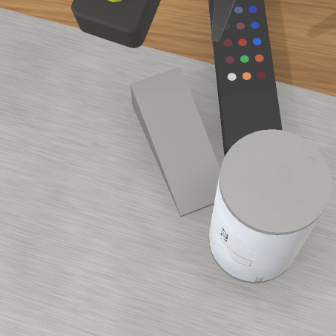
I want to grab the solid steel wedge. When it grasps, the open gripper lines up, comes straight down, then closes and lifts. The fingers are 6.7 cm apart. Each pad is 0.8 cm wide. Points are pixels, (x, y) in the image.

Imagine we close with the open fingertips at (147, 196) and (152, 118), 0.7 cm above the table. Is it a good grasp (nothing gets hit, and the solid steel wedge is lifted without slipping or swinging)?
No.
